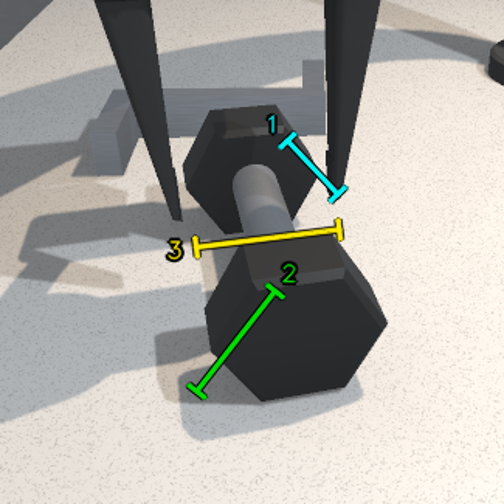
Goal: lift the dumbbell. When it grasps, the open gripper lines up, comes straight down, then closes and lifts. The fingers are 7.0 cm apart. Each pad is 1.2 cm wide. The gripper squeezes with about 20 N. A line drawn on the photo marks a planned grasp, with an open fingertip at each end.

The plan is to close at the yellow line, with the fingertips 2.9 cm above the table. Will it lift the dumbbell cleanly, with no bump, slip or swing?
Yes.
